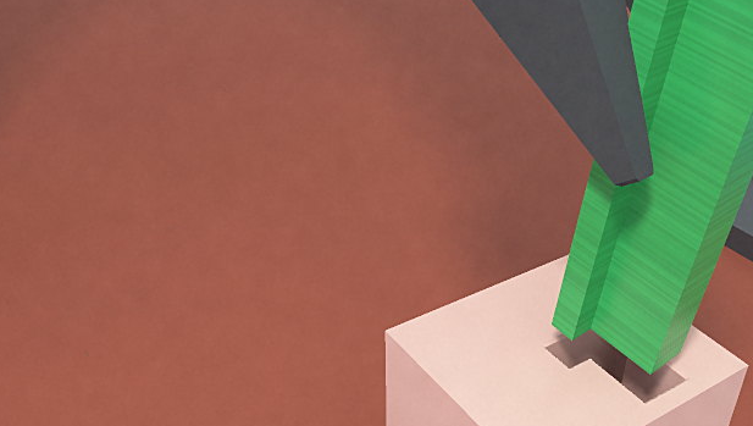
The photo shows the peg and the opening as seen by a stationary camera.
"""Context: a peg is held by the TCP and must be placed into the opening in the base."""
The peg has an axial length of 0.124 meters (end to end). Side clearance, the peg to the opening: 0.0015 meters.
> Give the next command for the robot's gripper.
Swing the peg's tail end 5° left and 4° away from the camera, pivoting on its tip. Turn it 7° clockwise, as seen from its tail end. Shift the peg 1 mm right and 1 mm toward the camera. Then push it straight in.
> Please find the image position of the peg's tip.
[623, 333]
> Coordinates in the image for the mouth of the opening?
[624, 355]
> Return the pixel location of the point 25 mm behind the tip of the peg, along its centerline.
[646, 267]
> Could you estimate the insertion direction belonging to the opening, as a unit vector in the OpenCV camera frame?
[-0.05, 0.80, 0.60]
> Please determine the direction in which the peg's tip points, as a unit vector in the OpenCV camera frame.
[-0.12, 0.74, 0.67]
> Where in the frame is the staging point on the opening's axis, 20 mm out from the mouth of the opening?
[636, 300]
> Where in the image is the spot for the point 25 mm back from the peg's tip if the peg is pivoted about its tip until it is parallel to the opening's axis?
[638, 261]
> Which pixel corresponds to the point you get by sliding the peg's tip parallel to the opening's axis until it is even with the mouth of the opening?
[620, 352]
